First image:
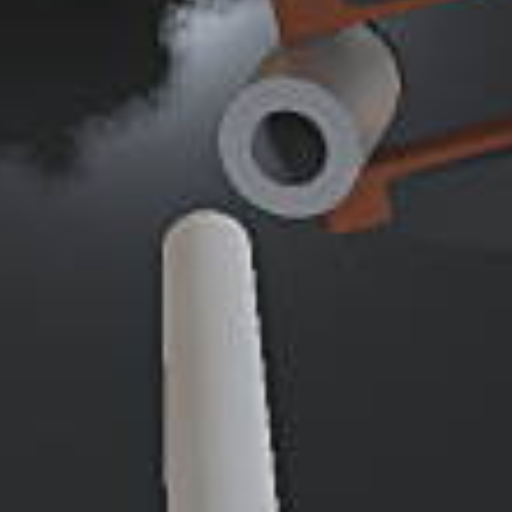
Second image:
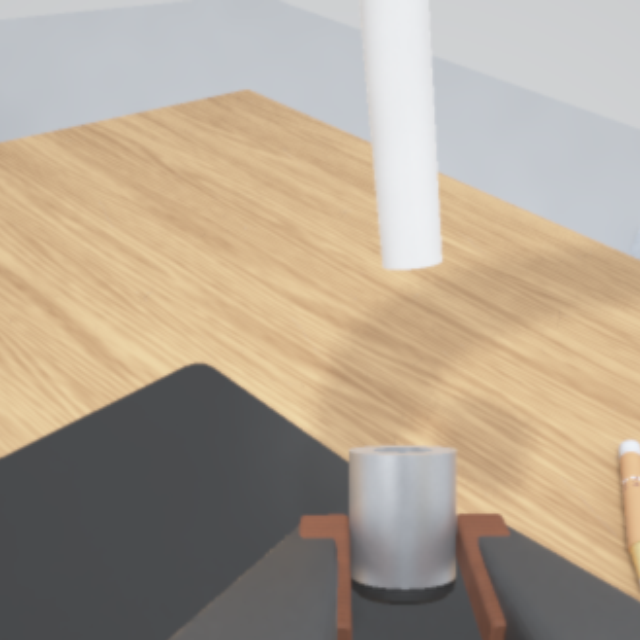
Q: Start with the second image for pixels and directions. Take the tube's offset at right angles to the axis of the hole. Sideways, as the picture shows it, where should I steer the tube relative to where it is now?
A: Further left

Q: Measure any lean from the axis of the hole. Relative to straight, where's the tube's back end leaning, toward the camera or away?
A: It's leaning toward the camera.

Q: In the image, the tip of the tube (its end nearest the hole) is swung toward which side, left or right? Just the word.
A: right
